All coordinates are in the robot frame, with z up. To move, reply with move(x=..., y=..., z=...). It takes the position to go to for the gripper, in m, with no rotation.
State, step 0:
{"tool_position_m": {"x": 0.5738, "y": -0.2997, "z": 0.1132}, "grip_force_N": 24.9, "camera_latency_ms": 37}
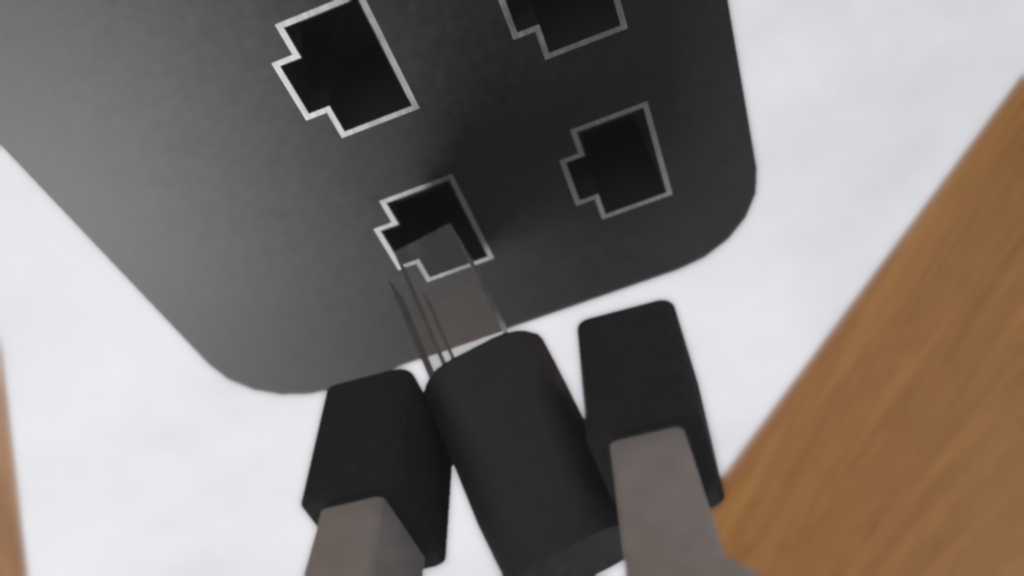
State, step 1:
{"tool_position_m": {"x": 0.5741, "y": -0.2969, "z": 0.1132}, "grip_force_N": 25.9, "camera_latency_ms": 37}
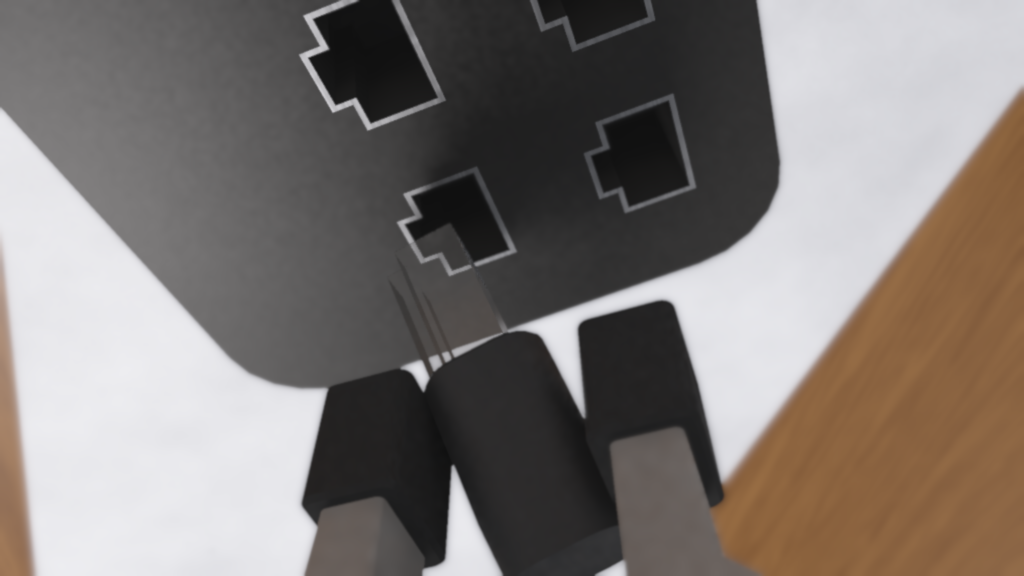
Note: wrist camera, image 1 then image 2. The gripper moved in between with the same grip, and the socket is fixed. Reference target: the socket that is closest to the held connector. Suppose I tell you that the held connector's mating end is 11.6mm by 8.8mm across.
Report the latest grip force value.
25.9 N
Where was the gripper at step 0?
{"x": 0.5738, "y": -0.2997, "z": 0.1132}
